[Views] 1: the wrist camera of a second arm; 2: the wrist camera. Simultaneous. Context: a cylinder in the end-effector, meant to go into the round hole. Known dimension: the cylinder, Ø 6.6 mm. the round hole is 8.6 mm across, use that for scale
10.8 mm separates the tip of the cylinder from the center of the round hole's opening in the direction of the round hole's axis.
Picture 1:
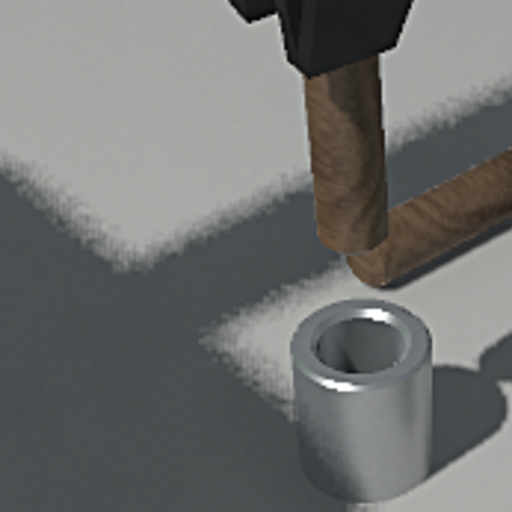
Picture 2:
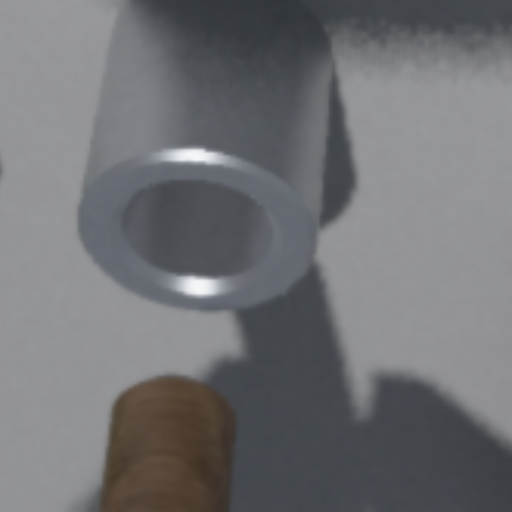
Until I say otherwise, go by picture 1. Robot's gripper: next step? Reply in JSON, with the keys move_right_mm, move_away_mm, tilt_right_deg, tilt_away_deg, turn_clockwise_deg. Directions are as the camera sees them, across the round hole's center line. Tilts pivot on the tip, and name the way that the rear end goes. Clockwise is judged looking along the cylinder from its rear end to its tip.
{"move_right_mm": 0.2, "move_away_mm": 0.0, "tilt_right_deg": 1, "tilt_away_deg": -1, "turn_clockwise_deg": 0}

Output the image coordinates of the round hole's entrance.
(361, 340)

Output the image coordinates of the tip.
(354, 241)

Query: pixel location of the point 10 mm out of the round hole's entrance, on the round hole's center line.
(356, 248)

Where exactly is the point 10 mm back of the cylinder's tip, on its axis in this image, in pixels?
(346, 137)

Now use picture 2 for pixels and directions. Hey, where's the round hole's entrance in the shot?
(196, 238)

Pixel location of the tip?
(175, 401)

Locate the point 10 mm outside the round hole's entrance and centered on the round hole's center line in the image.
(175, 389)

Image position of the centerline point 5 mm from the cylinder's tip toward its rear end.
(166, 485)

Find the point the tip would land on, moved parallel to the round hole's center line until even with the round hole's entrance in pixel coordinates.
(197, 236)

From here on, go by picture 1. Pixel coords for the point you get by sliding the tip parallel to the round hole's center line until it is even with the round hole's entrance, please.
(359, 341)
